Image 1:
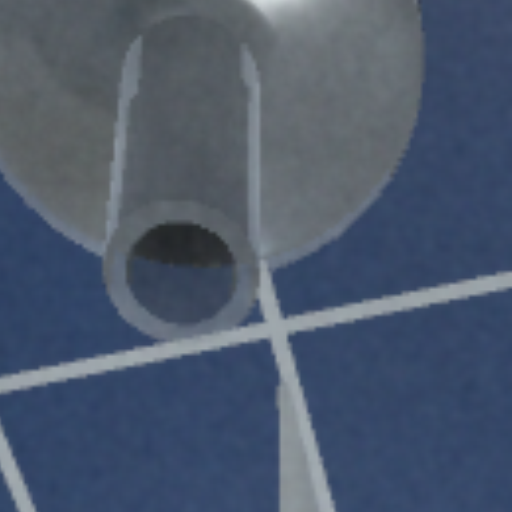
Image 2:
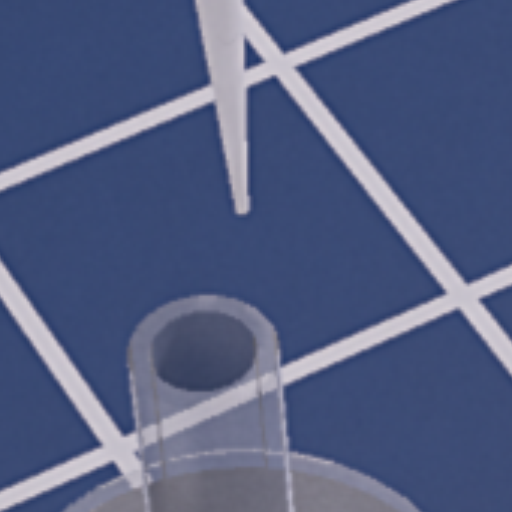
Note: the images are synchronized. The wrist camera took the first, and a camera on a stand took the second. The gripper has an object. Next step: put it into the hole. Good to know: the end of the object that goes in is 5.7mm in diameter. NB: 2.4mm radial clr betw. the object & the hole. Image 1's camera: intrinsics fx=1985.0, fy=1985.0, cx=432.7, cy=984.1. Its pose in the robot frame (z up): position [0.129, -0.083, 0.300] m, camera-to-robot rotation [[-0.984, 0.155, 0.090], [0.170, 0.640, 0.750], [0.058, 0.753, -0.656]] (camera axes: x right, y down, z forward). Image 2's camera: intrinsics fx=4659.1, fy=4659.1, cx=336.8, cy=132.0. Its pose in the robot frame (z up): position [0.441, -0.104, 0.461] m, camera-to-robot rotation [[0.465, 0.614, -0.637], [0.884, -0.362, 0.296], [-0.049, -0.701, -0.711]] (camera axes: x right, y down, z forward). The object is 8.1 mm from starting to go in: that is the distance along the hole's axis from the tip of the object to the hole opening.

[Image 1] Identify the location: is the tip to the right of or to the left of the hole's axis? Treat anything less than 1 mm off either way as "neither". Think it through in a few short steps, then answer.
Tip at [284, 387], hole at [181, 274]
Gap along the axis ≈ 8.1 mm
Pushed straight in, it lands at [283, 341]
Its miss has a component of 102.8 px right
Scale that way ≈ 10.44 px/mm
Offset = 102.8 / 10.44 = 9.8 mm
Answer: right
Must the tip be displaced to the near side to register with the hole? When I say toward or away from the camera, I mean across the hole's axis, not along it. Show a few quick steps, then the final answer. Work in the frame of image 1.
Image 1: tip at [284, 387], hole at [181, 274]
Image 2: tip at [242, 210], hole at [203, 351]
Let g be the gap along the axis, d the offset away from image 1's camera, and s the offset to the right in image 1
s ≈ 9.9 mm
In image 1 it looks 9.2 mm out along the axis: 0.49 g + 0.87 d - 0.04 s = 9.2
In image 2 it looks 13.3 mm out along the axis: 0.67 g + 0.09 d + 0.74 s = 13.3
Solving: g = 8.0 mm, d = 6.5 mm
Answer: yes
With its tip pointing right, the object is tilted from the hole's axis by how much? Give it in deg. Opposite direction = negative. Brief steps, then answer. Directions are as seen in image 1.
Tip at [284, 387]
10 mm back along its center line: [291, 447]
If it were straight, that would be at [285, 447]
The difference has a component of 6.5 px right
At about 10.91 px/mm, that's 6.5 / 10.91 = 0.6 mm
Its back end leans asin(0.6 / 10) = 3° that way, so its tip points left
Answer: -3
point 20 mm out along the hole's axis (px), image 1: [176, 391]
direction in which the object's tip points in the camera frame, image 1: [-0.12, -0.75, 0.65]
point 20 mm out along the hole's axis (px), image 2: [188, 209]
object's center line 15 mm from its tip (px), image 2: [229, 95]
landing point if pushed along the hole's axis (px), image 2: [247, 266]
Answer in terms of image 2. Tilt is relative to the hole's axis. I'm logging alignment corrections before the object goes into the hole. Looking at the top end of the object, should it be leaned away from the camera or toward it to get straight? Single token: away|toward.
toward
